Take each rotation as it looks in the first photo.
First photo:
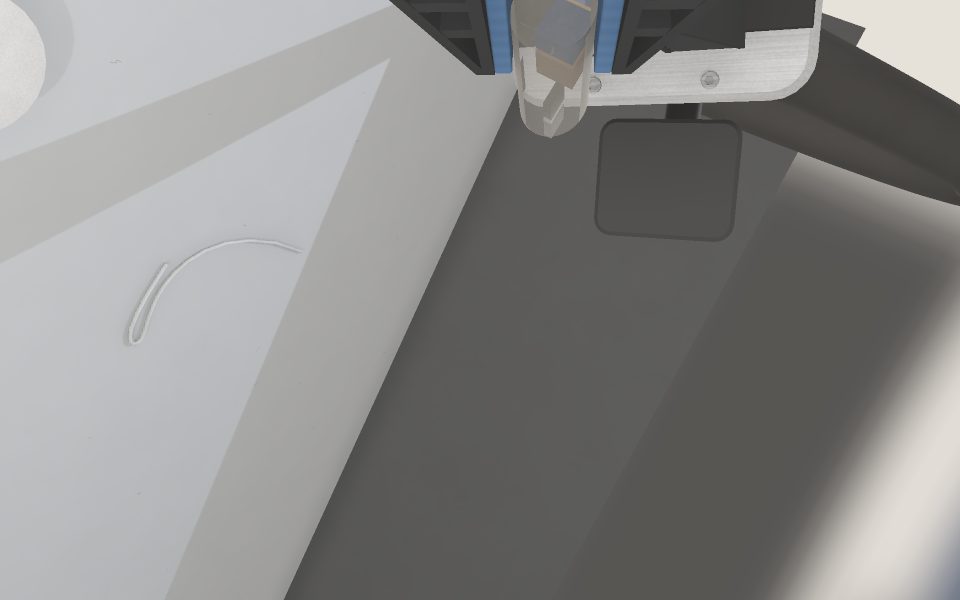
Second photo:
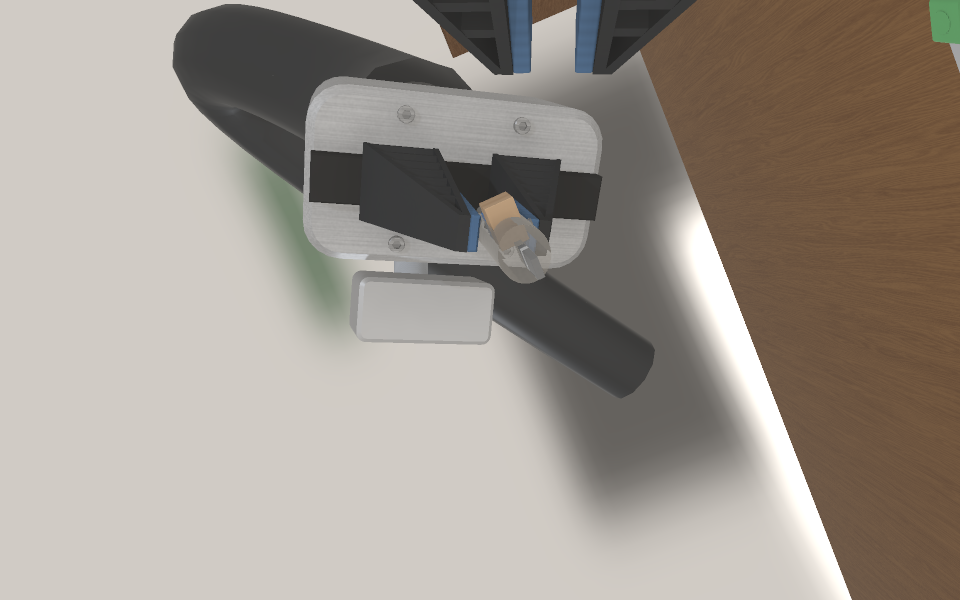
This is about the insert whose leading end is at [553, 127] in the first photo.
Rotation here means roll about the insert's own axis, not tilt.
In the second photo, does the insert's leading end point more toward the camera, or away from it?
Toward

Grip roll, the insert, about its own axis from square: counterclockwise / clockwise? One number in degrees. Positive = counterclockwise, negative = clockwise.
-28.6
